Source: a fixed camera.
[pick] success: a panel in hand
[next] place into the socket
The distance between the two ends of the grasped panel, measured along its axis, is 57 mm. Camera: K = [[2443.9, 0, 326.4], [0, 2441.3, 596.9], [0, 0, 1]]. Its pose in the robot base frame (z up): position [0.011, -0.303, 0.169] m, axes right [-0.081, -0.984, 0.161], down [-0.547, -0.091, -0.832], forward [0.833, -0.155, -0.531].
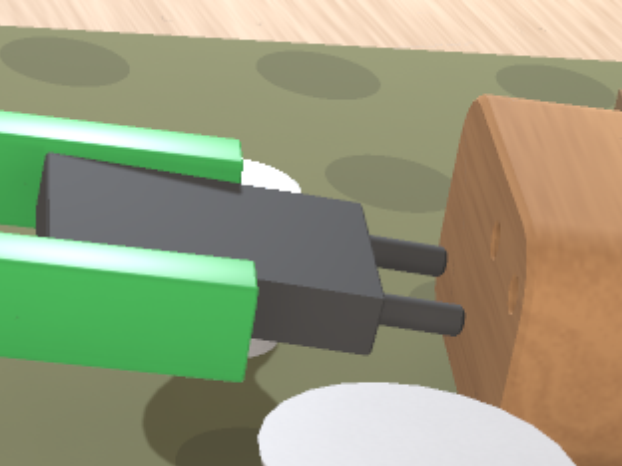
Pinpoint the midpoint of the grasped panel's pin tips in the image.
(452, 291)
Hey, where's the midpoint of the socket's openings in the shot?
(504, 266)
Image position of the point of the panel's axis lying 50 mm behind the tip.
(93, 234)
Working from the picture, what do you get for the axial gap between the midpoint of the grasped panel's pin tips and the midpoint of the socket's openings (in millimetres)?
5.6 mm
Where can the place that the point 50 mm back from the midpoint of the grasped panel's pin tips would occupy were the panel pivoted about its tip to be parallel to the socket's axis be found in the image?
(90, 250)
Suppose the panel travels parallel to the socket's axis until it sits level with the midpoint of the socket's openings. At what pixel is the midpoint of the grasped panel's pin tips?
(492, 295)
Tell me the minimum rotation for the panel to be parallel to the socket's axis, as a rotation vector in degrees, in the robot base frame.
[-3, 0, -2]
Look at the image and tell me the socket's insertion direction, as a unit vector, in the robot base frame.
[0.00, -1.00, 0.00]
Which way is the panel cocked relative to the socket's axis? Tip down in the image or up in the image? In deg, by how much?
Down, 2°
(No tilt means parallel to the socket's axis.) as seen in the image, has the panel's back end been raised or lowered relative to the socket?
it's been raised.
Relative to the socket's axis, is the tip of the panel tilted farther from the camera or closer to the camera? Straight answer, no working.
Farther
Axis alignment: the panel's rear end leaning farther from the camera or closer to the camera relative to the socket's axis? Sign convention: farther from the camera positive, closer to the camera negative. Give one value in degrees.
-3
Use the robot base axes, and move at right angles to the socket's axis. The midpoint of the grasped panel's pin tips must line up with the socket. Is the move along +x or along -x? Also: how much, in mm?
-x, 2.9 mm
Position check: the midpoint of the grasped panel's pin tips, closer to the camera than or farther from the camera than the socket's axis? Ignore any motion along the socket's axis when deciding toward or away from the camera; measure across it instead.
Farther
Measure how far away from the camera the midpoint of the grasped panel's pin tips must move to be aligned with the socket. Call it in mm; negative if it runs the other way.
-5.1
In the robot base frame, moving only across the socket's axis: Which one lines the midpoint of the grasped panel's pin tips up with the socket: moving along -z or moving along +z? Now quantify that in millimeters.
+z, 5.9 mm
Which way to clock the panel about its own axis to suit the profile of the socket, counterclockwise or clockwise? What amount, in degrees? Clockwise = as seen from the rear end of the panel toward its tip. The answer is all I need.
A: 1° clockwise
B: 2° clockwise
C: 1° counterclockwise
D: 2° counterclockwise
D
